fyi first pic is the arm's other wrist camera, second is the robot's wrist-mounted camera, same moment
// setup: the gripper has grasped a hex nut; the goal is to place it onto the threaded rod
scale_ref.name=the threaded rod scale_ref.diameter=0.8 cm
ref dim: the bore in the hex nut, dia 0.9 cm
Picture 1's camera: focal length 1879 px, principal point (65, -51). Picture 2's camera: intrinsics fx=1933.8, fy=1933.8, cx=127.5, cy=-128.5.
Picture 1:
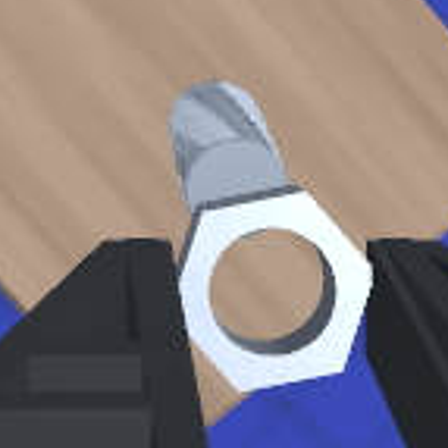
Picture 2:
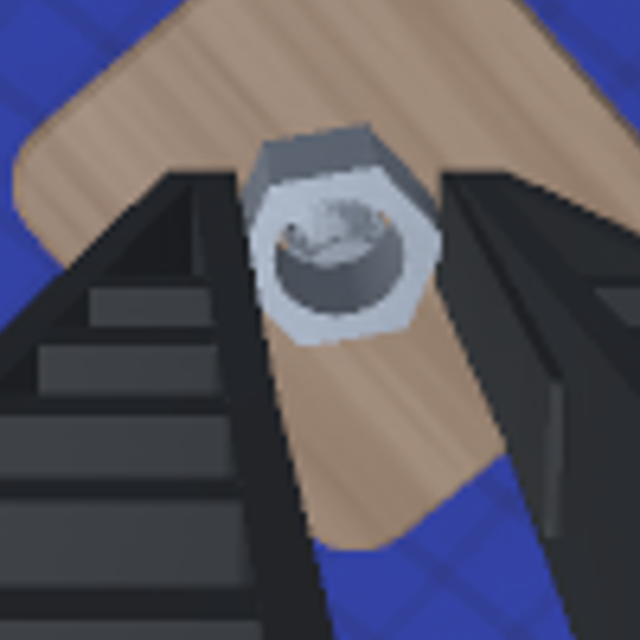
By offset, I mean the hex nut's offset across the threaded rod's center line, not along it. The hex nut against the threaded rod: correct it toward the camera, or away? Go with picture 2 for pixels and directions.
away
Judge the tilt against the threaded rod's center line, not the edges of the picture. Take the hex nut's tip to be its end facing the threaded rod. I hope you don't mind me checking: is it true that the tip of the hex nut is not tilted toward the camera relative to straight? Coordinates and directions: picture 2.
No
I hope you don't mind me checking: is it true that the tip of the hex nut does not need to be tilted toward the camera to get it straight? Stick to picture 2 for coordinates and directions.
Yes
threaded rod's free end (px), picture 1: (235, 189)
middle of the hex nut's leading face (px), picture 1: (262, 278)
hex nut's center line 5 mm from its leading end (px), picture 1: (269, 288)
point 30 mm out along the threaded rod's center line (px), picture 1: (281, 335)
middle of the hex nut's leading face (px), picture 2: (329, 209)
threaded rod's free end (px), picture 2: (352, 287)
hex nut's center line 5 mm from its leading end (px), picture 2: (336, 245)
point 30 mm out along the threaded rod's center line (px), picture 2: (412, 468)
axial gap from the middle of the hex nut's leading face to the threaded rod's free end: 1 mm
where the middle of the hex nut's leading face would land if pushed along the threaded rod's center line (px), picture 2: (326, 203)
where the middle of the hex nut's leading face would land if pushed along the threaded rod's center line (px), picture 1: (260, 272)
